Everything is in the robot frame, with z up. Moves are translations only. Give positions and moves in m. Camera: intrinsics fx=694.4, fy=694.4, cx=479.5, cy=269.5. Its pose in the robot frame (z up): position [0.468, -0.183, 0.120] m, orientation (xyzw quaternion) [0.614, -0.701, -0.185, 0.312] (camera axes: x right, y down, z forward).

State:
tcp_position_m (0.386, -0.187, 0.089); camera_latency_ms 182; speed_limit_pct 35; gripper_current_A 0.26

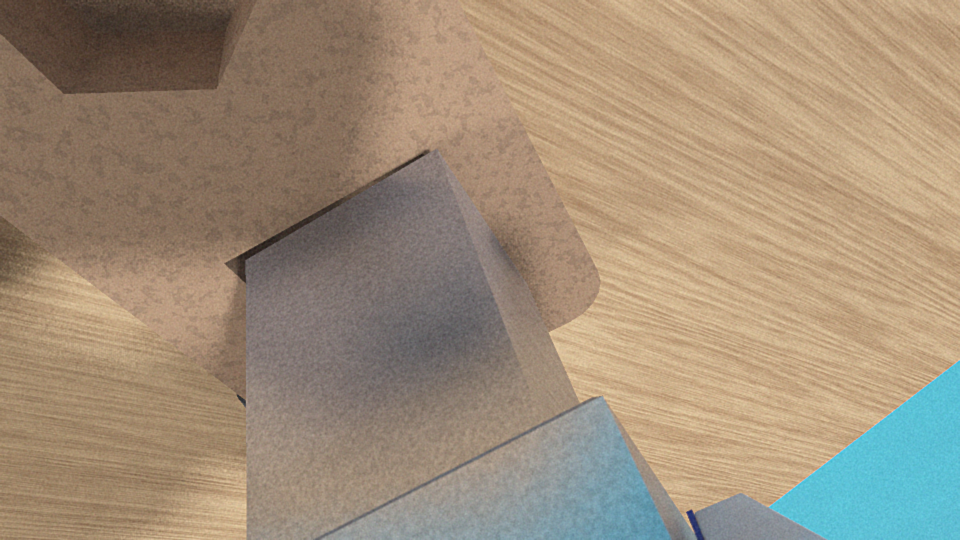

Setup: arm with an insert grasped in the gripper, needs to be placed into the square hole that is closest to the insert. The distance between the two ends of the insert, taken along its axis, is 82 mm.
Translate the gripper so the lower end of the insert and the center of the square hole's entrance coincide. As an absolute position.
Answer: (0.382, -0.184, 0.086)
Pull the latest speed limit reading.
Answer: 35%
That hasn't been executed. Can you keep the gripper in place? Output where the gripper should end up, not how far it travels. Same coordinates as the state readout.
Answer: (0.386, -0.187, 0.089)
